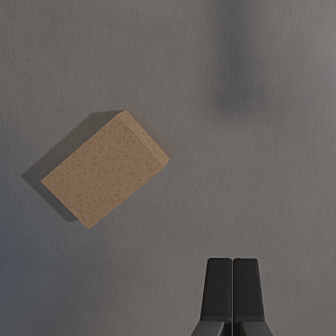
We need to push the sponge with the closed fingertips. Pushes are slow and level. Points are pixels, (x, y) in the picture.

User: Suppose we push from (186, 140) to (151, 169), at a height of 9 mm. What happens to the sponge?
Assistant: It slides, and turns clockwise by about 15° (seen from above).

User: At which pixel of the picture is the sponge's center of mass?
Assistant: (107, 169)

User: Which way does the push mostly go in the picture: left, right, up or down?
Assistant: left
